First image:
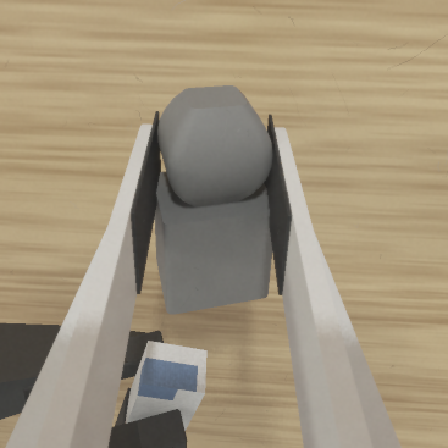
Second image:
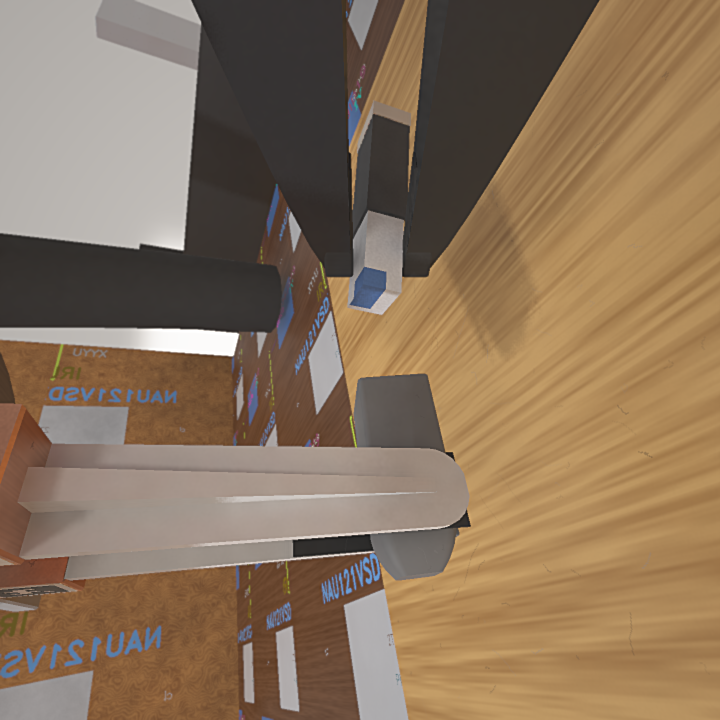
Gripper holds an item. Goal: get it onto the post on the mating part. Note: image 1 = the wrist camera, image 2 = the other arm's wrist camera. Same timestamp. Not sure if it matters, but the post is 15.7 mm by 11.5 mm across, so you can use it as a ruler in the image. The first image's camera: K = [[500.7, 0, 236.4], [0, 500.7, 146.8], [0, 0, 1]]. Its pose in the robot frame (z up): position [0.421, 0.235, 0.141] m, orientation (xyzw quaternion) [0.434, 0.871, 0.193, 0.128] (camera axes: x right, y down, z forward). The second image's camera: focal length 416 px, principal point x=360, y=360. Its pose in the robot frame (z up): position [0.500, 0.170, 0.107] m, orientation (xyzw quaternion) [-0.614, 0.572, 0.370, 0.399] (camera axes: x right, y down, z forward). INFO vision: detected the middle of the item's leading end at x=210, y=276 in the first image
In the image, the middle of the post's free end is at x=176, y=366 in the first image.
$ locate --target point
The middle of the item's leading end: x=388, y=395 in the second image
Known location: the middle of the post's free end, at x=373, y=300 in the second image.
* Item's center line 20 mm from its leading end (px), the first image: x=212, y=207
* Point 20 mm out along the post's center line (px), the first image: x=196, y=320
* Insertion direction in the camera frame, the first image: [-0.30, 0.77, 0.56]
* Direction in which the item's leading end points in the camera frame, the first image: [-0.04, 0.87, 0.50]
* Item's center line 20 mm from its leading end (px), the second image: x=399, y=464
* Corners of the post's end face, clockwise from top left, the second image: x=362, y=284, x=401, y=292, x=381, y=314, x=347, y=307
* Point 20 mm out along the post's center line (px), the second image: x=369, y=363
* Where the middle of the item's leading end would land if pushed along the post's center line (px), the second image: x=391, y=306
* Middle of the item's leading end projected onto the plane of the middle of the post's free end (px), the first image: x=181, y=344

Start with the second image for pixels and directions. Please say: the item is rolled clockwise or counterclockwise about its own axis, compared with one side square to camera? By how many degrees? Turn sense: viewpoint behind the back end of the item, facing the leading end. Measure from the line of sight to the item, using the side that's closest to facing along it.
11 degrees clockwise

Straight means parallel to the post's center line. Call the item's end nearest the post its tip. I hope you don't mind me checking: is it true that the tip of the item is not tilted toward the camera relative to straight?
Yes

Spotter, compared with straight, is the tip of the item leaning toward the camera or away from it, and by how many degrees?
Away from the camera, 12°

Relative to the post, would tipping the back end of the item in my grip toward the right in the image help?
No

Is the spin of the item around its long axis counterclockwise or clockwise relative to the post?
Counterclockwise

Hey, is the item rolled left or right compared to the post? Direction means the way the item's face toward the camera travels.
Left

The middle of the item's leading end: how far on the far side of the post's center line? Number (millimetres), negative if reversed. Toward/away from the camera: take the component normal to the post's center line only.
2.9

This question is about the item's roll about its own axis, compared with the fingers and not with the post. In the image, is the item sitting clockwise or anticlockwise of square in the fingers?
anticlockwise

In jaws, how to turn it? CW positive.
+14°
